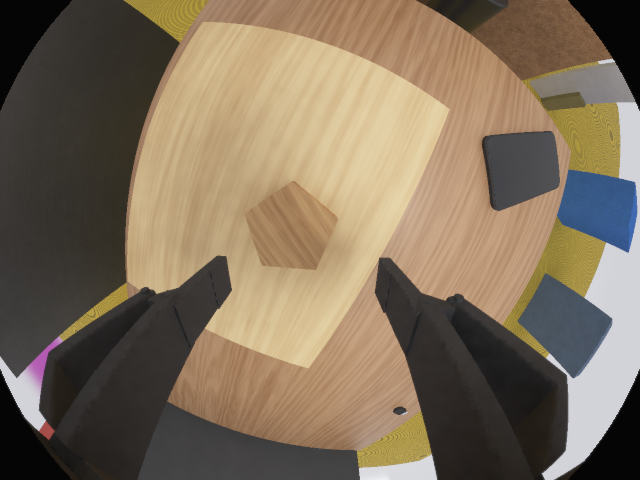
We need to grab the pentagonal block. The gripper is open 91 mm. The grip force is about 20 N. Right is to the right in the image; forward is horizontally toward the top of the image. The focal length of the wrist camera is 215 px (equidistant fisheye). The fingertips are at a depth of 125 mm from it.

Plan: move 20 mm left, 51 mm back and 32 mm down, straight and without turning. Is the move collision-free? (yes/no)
yes
